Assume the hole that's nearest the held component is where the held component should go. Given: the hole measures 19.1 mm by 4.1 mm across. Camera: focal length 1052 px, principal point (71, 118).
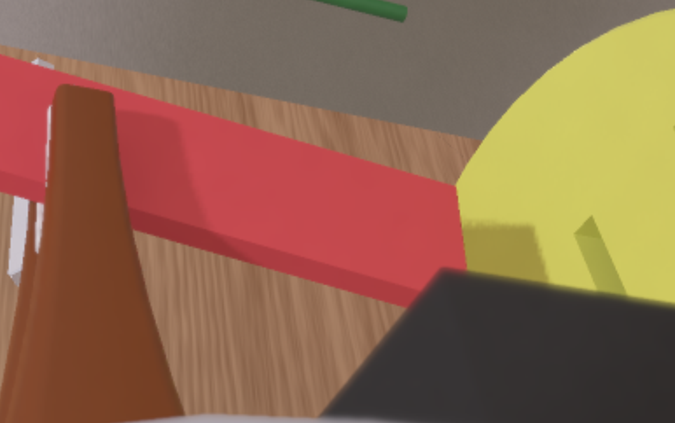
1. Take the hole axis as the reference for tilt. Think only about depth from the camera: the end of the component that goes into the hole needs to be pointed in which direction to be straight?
Away from the camera
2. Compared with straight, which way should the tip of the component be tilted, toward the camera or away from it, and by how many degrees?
Away from the camera, 7°
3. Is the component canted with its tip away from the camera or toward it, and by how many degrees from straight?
Tip toward the camera, 7°
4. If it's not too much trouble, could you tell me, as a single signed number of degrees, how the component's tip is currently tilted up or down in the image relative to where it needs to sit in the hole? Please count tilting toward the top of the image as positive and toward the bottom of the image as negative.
-7°
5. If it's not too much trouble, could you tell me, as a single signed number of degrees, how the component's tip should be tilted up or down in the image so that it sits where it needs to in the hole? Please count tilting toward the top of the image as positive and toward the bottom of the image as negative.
+7°
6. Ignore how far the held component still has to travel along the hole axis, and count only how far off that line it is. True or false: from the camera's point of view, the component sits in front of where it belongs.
False
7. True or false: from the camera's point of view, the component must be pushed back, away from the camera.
False
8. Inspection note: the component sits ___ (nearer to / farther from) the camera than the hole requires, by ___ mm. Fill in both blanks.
Farther from, 1.2 mm
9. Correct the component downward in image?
Yes
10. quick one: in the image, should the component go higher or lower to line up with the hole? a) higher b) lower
b
